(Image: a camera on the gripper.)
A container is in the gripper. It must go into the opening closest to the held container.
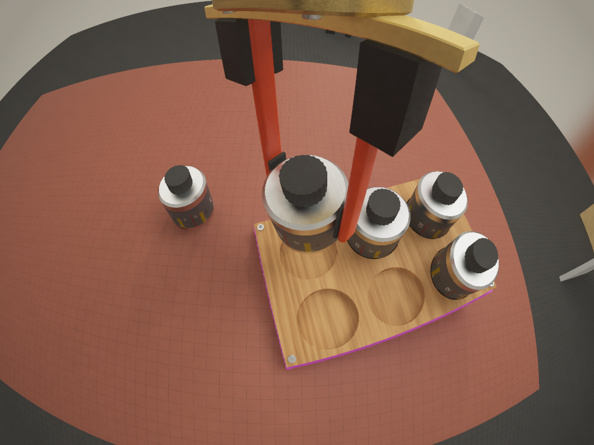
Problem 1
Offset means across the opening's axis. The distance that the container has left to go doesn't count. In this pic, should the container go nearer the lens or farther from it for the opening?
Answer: Nearer
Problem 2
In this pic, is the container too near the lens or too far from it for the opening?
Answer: Too far
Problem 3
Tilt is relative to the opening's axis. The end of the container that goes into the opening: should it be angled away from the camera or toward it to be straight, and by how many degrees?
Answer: Toward the camera, 3°
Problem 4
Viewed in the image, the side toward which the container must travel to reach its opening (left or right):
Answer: Left
